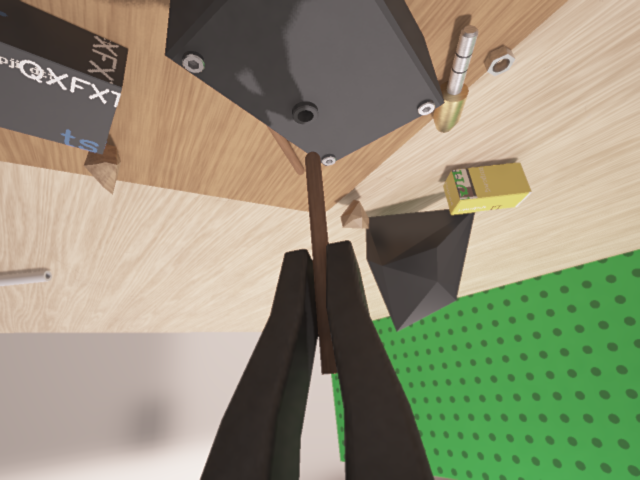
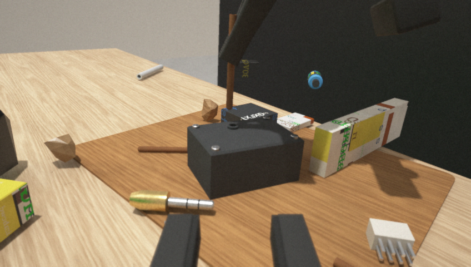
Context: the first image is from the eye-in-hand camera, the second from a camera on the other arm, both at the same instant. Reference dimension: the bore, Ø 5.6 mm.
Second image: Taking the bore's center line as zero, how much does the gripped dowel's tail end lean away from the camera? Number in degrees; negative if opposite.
1
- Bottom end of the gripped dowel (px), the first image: [312, 153]
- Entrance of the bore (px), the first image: [305, 116]
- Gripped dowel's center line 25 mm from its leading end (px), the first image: [318, 220]
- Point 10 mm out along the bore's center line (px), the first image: [308, 140]
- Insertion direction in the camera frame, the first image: [-0.10, -0.92, 0.38]
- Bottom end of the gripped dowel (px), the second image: [229, 109]
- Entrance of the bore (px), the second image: [233, 125]
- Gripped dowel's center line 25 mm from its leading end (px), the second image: [230, 77]
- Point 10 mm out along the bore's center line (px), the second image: [233, 113]
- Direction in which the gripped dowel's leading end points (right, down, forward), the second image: [-0.05, 0.93, 0.36]
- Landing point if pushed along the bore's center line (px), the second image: [228, 125]
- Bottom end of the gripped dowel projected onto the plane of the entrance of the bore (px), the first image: [308, 123]
